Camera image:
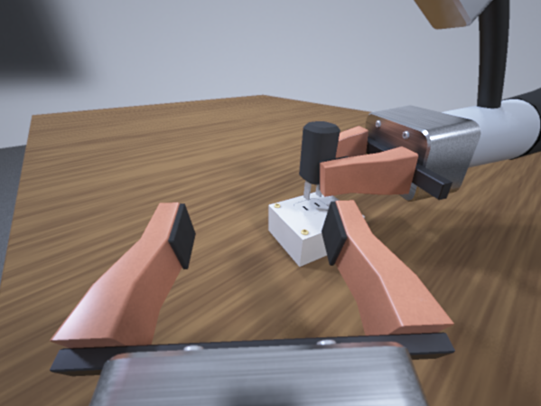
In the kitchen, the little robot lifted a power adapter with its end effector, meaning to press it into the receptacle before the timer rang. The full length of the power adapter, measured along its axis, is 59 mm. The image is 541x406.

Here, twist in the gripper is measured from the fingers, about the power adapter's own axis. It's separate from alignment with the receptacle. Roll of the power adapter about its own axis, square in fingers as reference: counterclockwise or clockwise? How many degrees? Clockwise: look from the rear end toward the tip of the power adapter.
Hard to tell from this view: probably between 5° clockwise and 22° counterclockwise. I'd look again from closer, or from another side.
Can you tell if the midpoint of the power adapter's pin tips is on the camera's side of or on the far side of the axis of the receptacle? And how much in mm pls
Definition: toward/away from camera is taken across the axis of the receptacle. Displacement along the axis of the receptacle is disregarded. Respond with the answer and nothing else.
0 mm
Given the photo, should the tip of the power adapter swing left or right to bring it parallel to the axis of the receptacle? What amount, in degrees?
0°
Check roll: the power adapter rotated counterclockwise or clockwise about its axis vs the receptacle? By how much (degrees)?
Unclear from this view: probably between 18° clockwise and 10° counterclockwise. A closer look or another angle would help.
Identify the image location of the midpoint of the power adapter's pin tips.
[312, 197]
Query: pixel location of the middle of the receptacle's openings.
[311, 206]
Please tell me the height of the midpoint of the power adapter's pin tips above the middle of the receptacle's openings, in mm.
9 mm
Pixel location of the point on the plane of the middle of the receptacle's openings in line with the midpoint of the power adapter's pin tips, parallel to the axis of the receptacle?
[311, 206]
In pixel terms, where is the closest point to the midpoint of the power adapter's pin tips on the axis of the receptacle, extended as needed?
[312, 197]
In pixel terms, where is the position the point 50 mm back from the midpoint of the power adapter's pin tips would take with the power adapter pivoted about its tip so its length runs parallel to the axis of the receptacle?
[320, 137]
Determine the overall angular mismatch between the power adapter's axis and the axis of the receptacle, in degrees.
0°
